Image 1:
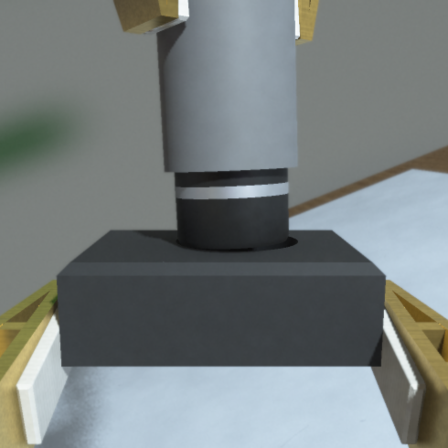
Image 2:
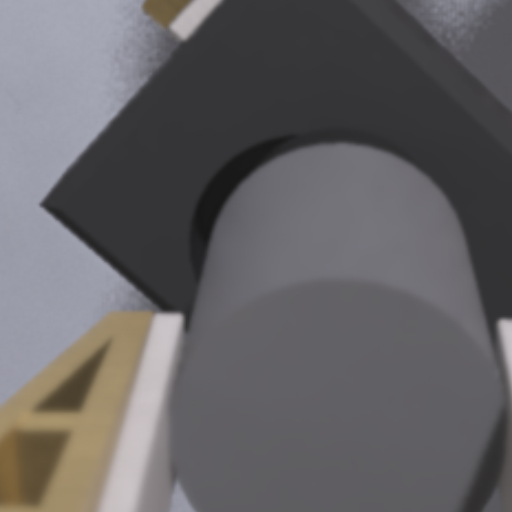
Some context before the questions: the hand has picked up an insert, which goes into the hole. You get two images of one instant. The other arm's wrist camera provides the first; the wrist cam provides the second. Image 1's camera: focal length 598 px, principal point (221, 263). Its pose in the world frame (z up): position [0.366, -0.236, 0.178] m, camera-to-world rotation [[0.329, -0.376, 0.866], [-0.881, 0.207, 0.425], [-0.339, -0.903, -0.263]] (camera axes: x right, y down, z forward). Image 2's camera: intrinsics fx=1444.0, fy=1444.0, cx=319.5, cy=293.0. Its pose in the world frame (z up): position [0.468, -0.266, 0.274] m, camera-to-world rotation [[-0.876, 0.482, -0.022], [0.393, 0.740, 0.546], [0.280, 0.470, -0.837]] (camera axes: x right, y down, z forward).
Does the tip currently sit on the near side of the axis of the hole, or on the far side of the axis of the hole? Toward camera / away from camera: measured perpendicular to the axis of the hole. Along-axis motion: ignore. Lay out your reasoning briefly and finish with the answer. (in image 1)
Image 1: tip at (233, 240), hole at (236, 240)
Image 2: tip at (337, 223), hole at (303, 246)
Let g be the gap along the axis, d the offset away from image 1's camera, and s the offset to the right in image 1
s ≈ -0.6 mm
In image 1 it looks -0.1 mm out along the axis: 0.99 g + 0.16 d = -0.1
In image 2 it looks -2.6 mm out along the axis: 0.29 g + 0.75 d - 0.59 s = -2.6
Solving: g = 0.6 mm, d = -4.2 mm
Answer: near side
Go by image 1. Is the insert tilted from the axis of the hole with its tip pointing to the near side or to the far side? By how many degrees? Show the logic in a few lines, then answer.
If it were straight, the insert would be seen about 81° from end-on
It's seen about 82° from end-on
Its rear end leans 82 - 81 = 1° to the far side, so its tip points to the near side
Answer: near side, 1°
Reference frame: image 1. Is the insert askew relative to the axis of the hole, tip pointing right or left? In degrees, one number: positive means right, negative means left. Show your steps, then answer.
Tip at (233, 240)
30 mm back along its center line: (226, 64)
If it were straight, that would be at (234, 63)
The difference has a component of 7.3 px left
At about 5.95 px/mm, that's 7.3 / 5.95 = 1.2 mm
Its rear end leans asin(1.2 / 30) = 2° that way, so its tip points right
Answer: 2
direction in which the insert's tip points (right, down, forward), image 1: [0.04, 0.98, 0.17]
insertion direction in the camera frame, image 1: [0.00, 0.98, 0.20]
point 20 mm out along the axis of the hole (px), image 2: (295, 315)
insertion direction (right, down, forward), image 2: [0.02, -0.32, 0.95]
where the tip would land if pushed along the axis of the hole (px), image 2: (337, 222)
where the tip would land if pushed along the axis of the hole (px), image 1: (233, 244)
